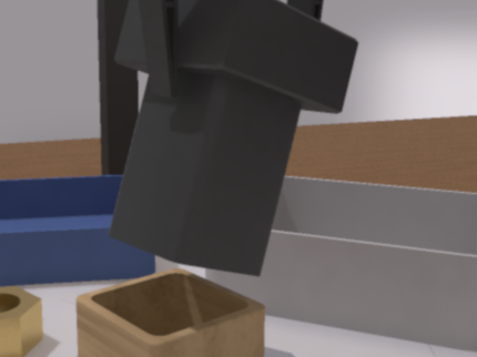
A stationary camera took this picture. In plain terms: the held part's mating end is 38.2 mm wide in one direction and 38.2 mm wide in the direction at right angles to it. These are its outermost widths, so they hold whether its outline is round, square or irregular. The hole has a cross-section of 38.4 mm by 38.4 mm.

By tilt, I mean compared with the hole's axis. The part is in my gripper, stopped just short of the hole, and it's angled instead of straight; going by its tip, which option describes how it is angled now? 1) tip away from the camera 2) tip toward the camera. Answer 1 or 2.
2

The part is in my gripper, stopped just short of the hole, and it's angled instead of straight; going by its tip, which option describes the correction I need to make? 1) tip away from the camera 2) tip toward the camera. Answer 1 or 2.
1

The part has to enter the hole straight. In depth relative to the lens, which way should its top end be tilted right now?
Toward the lens

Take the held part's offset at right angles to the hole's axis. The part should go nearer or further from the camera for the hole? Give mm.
Nearer, 4.0 mm.

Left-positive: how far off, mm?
-4.7 mm

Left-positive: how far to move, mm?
4.7 mm

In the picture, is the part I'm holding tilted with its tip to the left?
Yes
